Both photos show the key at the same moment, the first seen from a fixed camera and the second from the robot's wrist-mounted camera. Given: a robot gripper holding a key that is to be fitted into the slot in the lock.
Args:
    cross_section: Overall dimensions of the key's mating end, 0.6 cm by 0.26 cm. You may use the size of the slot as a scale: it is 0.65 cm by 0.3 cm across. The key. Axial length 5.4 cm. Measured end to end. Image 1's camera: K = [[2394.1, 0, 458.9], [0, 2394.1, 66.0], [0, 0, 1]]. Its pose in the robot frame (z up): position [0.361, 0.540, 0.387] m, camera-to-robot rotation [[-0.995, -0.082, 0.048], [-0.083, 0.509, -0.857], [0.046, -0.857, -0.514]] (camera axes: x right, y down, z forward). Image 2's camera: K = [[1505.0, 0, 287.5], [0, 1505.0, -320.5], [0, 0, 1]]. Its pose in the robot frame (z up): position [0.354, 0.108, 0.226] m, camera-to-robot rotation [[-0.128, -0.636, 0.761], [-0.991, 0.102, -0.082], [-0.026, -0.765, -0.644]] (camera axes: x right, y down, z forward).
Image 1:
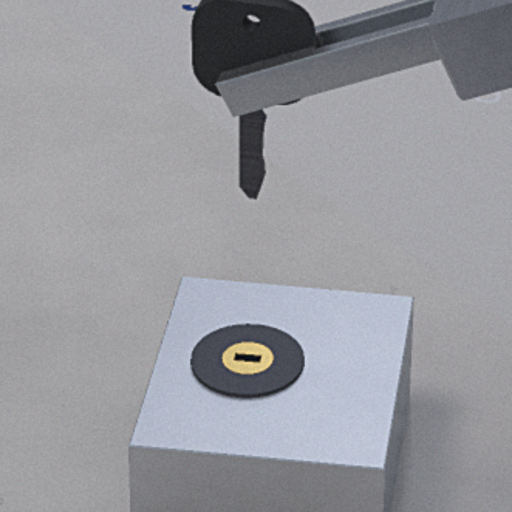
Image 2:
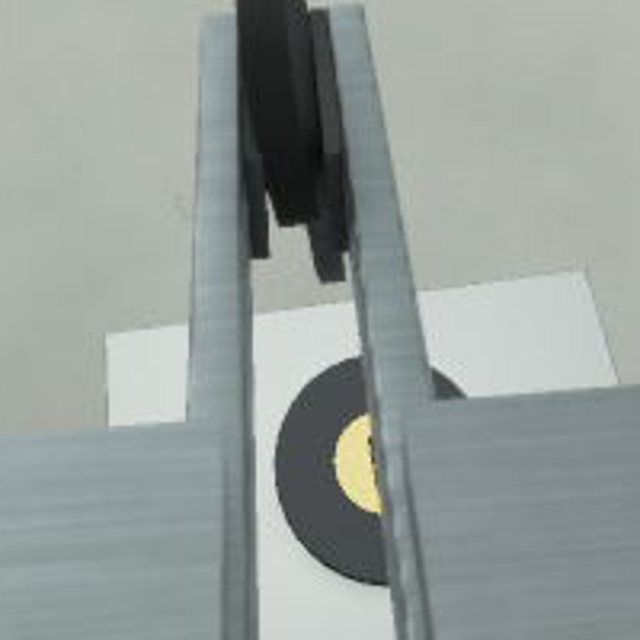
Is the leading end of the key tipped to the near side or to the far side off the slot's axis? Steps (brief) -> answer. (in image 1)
If it were straight, the key would be seen about 56° from end-on
It's seen about 50° from end-on
Its top leans 56 - 50 = 6° to the near side, so its leading end points to the far side
=> far side
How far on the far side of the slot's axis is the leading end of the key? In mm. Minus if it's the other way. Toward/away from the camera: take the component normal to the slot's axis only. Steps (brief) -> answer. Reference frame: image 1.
Image 1: leading end at (253, 195), slot at (247, 358)
Image 2: leading end at (333, 274), slot at (383, 461)
Let g be the gap along the axis, d the offset away from image 1's camera, and s the offset to the right in image 1
s ≈ 1.3 mm
In image 1 it looks 36.3 mm out along the axis: 0.79 g + 0.62 d = 36.3
In image 2 it looks -5.7 mm across the axis (right is positive): 0.93 d + 0.36 s = -5.7
Solving: g = 51.2 mm, d = -6.6 mm
=> -6.6
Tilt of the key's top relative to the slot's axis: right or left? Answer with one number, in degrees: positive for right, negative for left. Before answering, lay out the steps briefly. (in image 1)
Leading end at (253, 195)
50 mm back along its center line: (253, 15)
If it were straight, that would be at (254, 1)
The difference has a component of 0.8 px left
At about 4.71 px/mm, that's 0.8 / 4.71 = 0.2 mm
Its top leans asin(0.2 / 50) = 0° that way
=> 0
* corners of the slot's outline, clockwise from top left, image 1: (235, 353), (262, 355), (260, 363), (233, 360)
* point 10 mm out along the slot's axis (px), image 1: (247, 324)
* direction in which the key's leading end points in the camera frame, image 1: [-0.05, 0.80, 0.60]
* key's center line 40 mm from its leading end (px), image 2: (280, 40)
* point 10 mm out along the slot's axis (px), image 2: (385, 425)
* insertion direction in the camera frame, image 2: [0.03, 0.76, 0.64]
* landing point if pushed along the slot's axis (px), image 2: (335, 488)
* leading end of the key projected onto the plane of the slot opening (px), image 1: (253, 375)
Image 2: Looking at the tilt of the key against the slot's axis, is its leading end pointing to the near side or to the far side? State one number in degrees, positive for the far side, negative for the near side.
2
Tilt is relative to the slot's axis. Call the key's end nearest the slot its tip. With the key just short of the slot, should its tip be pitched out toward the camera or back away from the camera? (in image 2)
Out toward the camera
